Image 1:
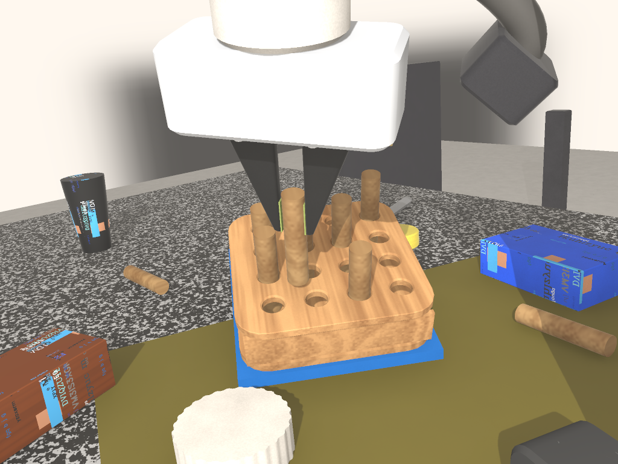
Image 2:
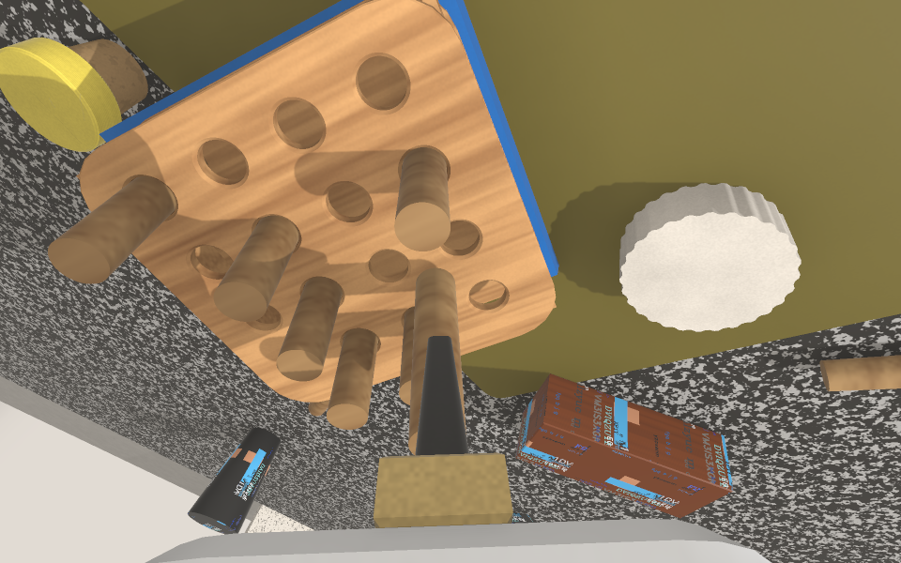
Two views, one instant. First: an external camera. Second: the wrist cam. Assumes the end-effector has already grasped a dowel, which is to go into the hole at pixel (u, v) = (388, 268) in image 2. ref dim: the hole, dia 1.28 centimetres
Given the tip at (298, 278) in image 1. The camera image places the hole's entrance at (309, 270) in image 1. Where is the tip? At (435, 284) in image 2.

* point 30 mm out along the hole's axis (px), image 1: (307, 229)
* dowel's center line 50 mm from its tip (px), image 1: (293, 205)
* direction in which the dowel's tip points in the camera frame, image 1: [0.04, 0.81, 0.59]
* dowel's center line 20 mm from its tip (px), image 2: (436, 326)
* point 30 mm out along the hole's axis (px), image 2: (379, 331)
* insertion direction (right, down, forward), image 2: [-0.03, -0.59, 0.81]
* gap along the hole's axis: 5.5 mm
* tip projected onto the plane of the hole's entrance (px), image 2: (435, 274)
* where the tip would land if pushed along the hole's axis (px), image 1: (298, 286)
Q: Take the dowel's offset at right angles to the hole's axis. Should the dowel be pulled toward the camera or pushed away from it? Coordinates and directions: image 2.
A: pulled
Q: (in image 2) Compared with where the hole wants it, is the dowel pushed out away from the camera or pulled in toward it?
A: Pushed out
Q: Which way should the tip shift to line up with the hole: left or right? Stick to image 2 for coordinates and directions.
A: left
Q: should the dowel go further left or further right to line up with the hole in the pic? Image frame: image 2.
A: further left
